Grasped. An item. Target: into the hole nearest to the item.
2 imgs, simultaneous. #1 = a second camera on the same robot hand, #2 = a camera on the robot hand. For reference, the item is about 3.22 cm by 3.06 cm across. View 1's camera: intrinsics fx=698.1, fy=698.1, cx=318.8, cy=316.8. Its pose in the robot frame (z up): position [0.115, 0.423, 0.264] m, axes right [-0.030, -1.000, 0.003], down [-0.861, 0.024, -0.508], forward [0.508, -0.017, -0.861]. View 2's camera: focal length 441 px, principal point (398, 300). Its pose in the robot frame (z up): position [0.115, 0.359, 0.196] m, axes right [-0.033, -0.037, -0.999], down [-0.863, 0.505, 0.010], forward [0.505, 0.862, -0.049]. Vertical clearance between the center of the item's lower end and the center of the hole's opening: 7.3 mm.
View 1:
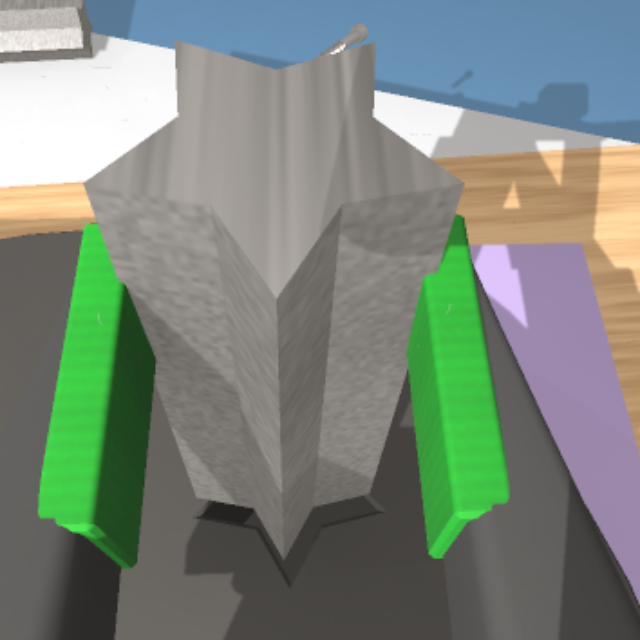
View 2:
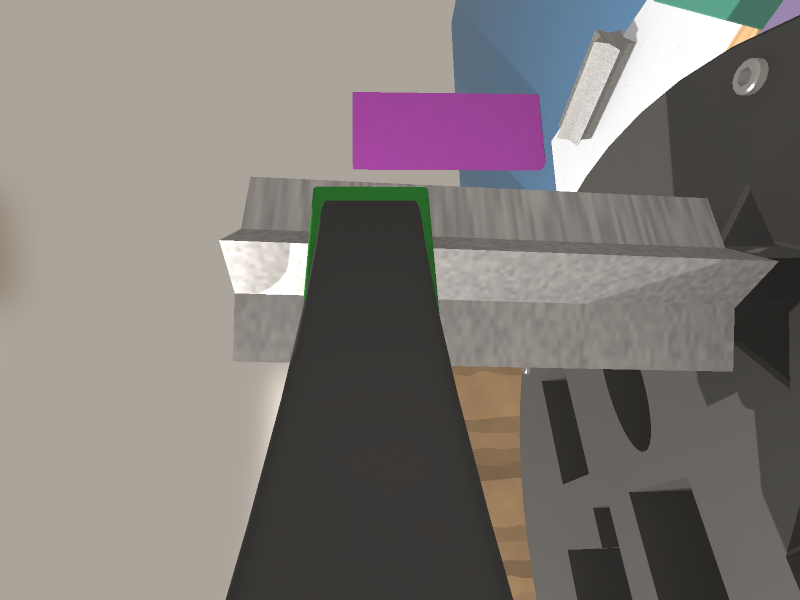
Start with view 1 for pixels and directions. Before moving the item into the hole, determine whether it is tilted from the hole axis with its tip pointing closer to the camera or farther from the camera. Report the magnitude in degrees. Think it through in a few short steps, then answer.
If it were straight, the item would be seen about 18° from end-on
It's seen about 20° from end-on
Its tail end leans 20 - 18 = 2° farther from the camera, so its tip points closer to the camera
Answer: Closer, 2°
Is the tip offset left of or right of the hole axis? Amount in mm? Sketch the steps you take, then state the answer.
Tip at (283, 468), hole at (289, 483)
Gap along the axis ≈ 7.3 mm
Pushed straight in, it lands at (284, 480)
Its miss has a component of 4.0 px left
Scale that way ≈ 5.03 px/mm
Offset = 4.0 / 5.03 = 0.8 mm
Answer: Left, 0.8 mm
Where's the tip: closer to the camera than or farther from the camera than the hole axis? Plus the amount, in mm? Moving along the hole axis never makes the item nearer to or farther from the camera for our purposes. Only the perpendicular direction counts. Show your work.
View 1: tip at (283, 468), hole at (289, 483)
View 2: tip at (698, 288), hole at (739, 288)
Let g be the gap along the axis, d the offset away from view 1's camera, and s the offset to the right in view 1
s ≈ -0.8 mm
In view 1 it looks 2.9 mm out along the axis: 0.3 g + 0.95 d + 0.01 s = 2.9
In view 2 it looks 6.3 mm out along the axis: 0.76 g + 0.4 d - 0.51 s = 6.3
Solving: g = 7.4 mm, d = 0.7 mm
Answer: Farther, 0.7 mm
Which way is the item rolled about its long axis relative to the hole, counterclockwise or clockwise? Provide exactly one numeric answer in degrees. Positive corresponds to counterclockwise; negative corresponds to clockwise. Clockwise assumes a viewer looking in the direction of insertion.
0
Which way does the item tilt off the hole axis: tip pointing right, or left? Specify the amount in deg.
Left, 2°
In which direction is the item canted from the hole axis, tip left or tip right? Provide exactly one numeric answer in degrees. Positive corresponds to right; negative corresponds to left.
-2
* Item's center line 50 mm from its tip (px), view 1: (280, 335)
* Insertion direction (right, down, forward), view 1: [0.00, 0.51, 0.86]
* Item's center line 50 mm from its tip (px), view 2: (439, 279)
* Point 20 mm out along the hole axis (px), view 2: (637, 289)
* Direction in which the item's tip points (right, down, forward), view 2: [1.00, 0.03, 0.07]
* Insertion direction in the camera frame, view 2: [1.00, -0.01, 0.05]
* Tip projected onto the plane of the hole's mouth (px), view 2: (734, 287)
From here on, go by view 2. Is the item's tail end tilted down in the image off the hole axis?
No
